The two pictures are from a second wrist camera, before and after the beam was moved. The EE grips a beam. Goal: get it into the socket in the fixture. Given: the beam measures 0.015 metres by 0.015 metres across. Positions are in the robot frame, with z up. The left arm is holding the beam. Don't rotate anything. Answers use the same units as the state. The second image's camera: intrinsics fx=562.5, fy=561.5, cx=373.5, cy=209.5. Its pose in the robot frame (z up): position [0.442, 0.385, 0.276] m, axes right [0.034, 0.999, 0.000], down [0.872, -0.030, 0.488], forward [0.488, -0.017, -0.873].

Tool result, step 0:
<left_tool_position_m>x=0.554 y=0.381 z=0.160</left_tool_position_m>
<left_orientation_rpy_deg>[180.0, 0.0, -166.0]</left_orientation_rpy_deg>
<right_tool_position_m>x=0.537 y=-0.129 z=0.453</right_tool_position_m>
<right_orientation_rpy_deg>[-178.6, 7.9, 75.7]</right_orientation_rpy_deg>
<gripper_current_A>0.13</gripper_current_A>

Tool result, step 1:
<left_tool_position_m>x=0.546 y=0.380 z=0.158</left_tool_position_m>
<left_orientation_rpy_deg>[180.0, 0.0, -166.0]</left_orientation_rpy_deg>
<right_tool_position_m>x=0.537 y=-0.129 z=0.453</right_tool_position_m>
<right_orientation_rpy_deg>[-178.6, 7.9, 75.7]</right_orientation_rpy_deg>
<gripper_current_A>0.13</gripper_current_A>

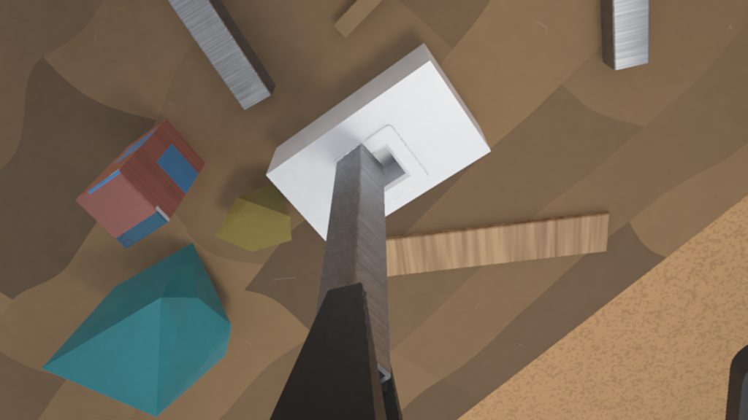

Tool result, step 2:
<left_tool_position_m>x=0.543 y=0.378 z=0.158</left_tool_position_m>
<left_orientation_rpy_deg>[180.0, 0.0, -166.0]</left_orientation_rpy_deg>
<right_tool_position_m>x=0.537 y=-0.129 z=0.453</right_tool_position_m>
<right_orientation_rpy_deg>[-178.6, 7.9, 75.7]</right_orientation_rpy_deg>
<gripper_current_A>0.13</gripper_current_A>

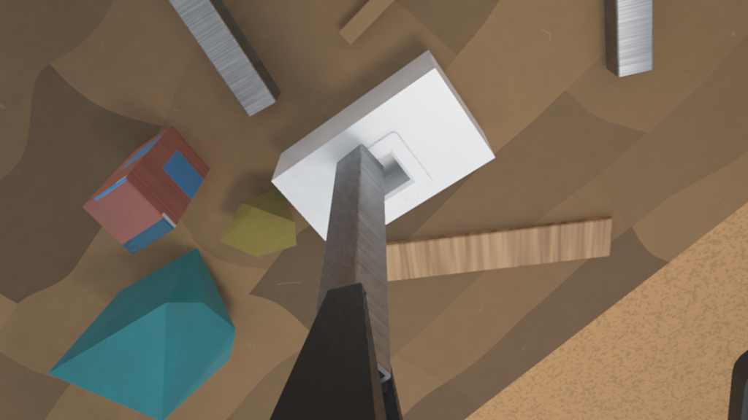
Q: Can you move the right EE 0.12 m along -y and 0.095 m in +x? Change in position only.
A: x=0.095 y=-0.120 z=0.000

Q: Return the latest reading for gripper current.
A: 0.13 A
